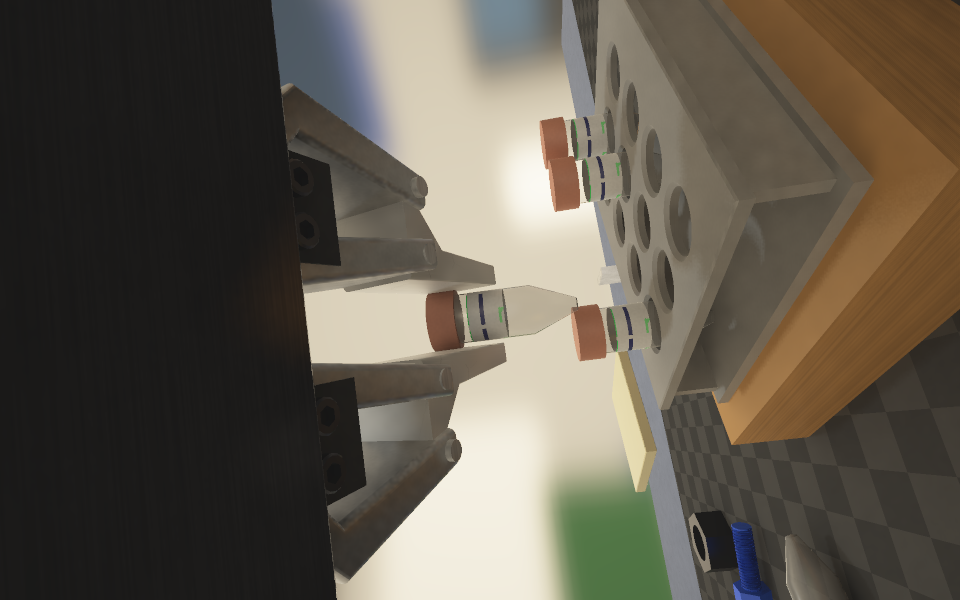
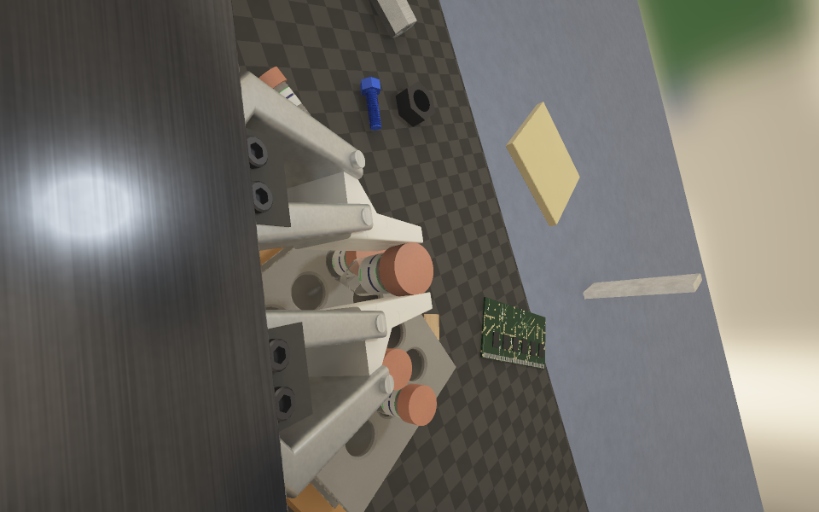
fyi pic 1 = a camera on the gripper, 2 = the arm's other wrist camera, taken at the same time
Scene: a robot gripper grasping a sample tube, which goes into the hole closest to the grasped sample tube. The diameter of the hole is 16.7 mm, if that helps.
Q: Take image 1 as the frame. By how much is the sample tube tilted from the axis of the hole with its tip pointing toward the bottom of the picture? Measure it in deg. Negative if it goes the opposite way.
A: 0

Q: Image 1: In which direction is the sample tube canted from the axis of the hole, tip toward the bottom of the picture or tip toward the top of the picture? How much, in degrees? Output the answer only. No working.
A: 0 deg

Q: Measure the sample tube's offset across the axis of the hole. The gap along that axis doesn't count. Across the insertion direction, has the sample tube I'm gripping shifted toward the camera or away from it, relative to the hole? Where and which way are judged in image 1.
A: It has shifted away from the camera.

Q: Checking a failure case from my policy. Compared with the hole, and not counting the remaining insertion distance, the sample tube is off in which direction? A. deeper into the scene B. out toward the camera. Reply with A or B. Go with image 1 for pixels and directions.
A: A
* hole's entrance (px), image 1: x=662, y=280
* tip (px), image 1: x=577, y=303
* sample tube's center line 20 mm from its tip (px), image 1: x=508, y=312
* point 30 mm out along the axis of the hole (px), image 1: x=553, y=295
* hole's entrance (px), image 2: x=310, y=292
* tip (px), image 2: x=343, y=280
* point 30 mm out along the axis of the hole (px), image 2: x=347, y=286
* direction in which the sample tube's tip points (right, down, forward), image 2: [-0.67, 0.13, 0.73]
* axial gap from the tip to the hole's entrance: 23.5 mm
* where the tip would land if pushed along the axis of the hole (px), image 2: x=315, y=285
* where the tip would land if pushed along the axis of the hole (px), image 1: x=661, y=291
